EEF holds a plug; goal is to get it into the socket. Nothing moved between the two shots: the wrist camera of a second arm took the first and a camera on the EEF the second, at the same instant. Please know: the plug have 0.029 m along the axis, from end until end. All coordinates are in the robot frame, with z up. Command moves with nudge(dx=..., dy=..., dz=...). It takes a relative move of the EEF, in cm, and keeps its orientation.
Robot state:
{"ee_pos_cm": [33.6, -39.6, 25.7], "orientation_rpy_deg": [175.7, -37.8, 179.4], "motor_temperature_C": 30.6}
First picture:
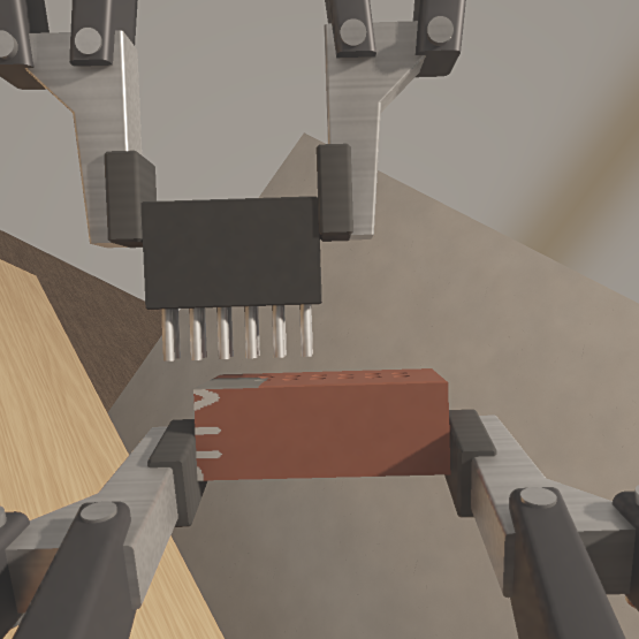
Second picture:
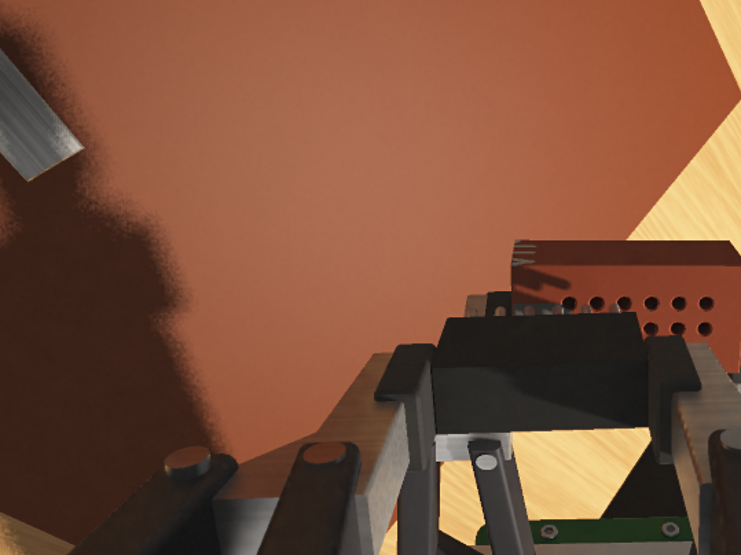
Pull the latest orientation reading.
[175.7, -37.8, 179.4]
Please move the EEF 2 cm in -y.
nudge(dx=0.0, dy=-2.0, dz=0.0)
